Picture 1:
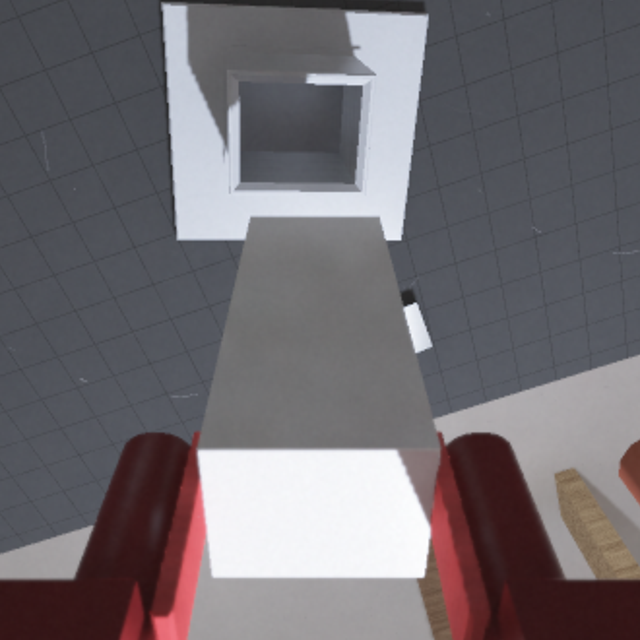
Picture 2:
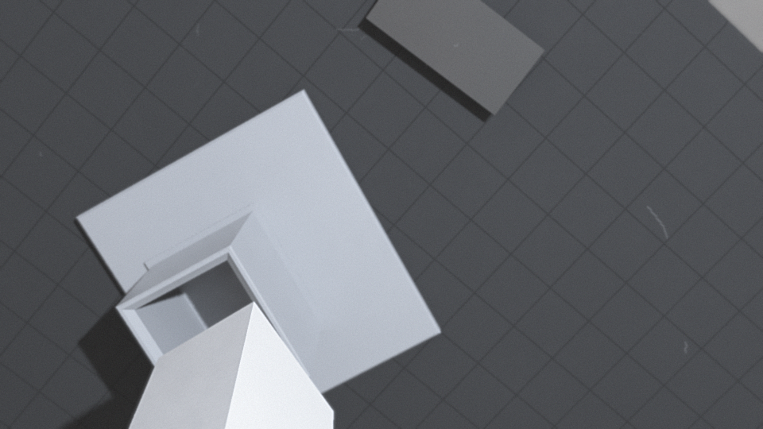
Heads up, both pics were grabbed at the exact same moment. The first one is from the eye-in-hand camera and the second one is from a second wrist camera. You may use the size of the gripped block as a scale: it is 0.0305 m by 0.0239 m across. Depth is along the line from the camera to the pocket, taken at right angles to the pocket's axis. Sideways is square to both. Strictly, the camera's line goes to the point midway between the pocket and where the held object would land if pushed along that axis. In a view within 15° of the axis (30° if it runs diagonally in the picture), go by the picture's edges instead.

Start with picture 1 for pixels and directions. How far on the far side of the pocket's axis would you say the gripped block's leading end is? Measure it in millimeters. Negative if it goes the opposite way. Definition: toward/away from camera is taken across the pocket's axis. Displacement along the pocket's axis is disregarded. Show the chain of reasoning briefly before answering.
Picture 1: tip at [314, 262], pocket at [300, 136]
Picture 2: tip at [247, 384], pocket at [213, 343]
Let g be the gap along the axis, d the offset away from picture 1's camera, and s the offset to the right in picture 1
s ≈ -5.7 mm
In picture 1 it looks 29.0 mm out along the axis: 0.25 g + 0.97 d + 0.06 s = 29.0
In picture 2 it looks 4.7 mm out along the axis: 0.41 g - 0.88 d - 0.24 s = 4.7
Solving: g = 47.0 mm, d = 18.1 mm
=> 18.1
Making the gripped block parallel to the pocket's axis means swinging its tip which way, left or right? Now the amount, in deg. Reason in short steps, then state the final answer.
Tip at [314, 262]
50 mm back along its center line: [316, 378]
If it were straight, that would be at [343, 377]
The difference has a component of 26.3 px left
At about 5.61 px/mm, that's 26.3 / 5.61 = 4.7 mm
Its rear end leans asin(4.7 / 50) = 5° that way, so its tip points right
=> Left, 5°
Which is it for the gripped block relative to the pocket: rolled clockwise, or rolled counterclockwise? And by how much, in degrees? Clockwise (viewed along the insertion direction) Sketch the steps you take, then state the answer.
Across its tip, its midline runs from [252, 262] to [376, 262]
Matched to the pocket, that would run from [252, 260] to [376, 265]
So it's rolled about 3° counterclockwise
=> Counterclockwise, 3°
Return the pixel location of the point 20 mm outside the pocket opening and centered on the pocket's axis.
[306, 154]
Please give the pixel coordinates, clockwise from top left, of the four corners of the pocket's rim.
[238, 82], [364, 86], [356, 185], [239, 184]
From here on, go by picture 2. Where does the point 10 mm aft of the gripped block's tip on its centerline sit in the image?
[242, 408]
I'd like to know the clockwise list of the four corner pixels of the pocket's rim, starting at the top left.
[132, 312], [225, 262], [294, 373], [202, 420]
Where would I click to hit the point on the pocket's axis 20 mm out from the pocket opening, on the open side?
[198, 373]
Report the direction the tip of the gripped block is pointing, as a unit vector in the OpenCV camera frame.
[-0.05, -0.31, 0.95]
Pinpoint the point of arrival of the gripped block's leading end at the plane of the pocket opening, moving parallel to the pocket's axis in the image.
[274, 309]
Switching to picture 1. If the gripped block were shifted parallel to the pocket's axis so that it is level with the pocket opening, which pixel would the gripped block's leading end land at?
[298, 199]
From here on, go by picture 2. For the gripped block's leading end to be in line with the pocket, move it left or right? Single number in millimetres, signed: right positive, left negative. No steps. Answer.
-11.2
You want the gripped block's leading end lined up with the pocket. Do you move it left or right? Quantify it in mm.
Left, 11.2 mm
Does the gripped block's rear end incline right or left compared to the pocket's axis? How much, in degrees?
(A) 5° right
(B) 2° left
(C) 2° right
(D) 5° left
A
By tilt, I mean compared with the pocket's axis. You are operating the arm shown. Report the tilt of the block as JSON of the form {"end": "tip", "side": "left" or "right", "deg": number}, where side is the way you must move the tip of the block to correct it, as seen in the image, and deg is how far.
{"end": "tip", "side": "right", "deg": 5}
